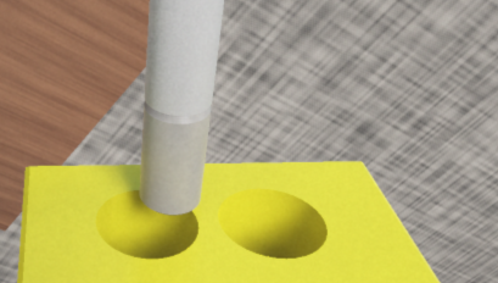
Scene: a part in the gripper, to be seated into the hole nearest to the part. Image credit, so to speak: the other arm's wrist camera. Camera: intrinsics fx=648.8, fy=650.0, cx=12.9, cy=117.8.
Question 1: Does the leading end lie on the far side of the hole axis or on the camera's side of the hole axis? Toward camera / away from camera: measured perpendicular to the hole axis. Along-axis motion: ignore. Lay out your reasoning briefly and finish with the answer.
Leading end at (169, 200), hole at (146, 222)
Gap along the axis ≈ 0.2 mm
Pushed straight in, it lands at (169, 201)
Its miss has a component of 22.7 px away from the camera
Scale that way ≈ 5.55 px/mm
Offset = 22.7 / 5.55 = 4.1 mm
Answer: Far side
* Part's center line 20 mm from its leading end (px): (181, 54)
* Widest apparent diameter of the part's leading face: 44 px
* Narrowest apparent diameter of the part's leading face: 27 px
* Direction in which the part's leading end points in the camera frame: [0.06, 0.84, 0.54]
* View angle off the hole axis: 48°
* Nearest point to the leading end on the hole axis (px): (146, 221)
